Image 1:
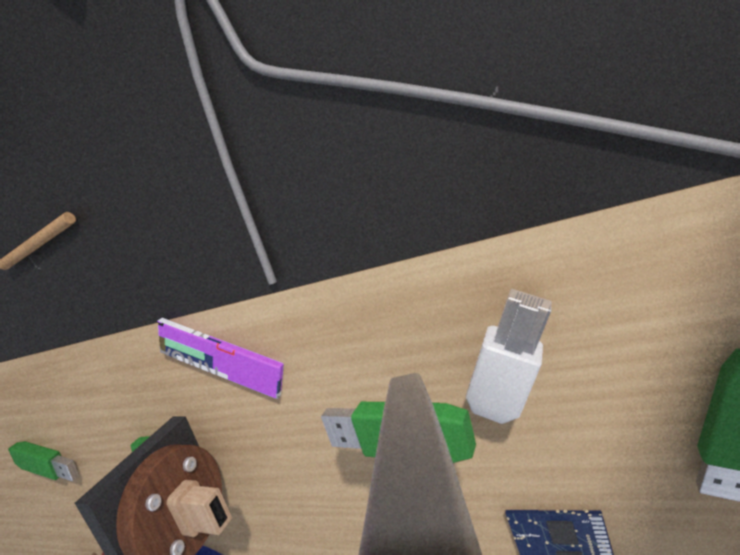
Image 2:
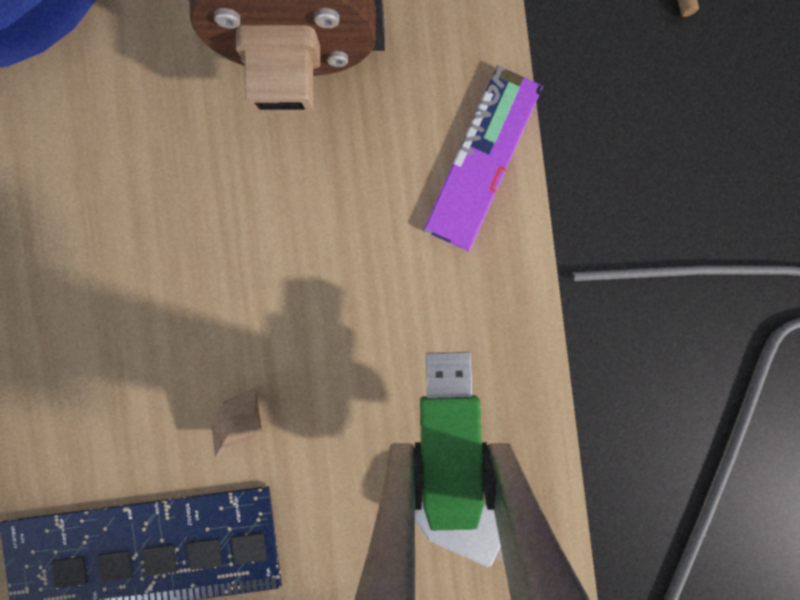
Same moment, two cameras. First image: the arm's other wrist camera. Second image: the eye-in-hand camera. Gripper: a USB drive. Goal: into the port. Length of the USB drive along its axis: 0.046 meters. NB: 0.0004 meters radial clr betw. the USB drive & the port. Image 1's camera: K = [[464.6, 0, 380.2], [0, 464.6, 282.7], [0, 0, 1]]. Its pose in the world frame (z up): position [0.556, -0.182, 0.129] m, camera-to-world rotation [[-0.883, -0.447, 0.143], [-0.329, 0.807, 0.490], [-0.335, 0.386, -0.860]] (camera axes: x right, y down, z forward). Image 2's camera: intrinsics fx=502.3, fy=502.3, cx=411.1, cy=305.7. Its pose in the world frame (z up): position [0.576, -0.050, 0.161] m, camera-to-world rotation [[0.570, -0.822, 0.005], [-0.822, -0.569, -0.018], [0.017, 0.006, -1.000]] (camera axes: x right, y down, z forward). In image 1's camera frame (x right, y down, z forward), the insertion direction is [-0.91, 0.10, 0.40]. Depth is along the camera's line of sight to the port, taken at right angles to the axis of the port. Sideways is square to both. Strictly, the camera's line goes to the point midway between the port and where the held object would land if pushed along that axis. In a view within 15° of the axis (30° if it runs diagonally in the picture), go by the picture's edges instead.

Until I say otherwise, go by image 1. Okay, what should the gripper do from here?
Swing the USB drive's tail end 3° away from the viewer, pivoting on its tip. Move the USB drive 30 mm toward the bottom of the picture and 32 mm away from the viewer. Then guide it straight in.
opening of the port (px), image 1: (218,511)
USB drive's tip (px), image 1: (329,427)
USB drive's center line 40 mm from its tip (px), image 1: (449,433)
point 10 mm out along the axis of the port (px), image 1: (237,513)
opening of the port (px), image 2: (280,106)
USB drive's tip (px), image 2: (447,352)
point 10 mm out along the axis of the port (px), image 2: (280,143)
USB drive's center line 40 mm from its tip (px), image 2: (452,503)
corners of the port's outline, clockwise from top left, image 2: (253,102), (302,102), (305,109), (259,109)
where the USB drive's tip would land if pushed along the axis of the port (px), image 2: (445,104)
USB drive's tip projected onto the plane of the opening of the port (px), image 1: (175,423)
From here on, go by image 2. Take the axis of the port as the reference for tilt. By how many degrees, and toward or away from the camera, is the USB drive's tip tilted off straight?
3 degrees, away from the camera.
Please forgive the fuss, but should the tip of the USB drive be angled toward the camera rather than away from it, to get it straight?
Yes
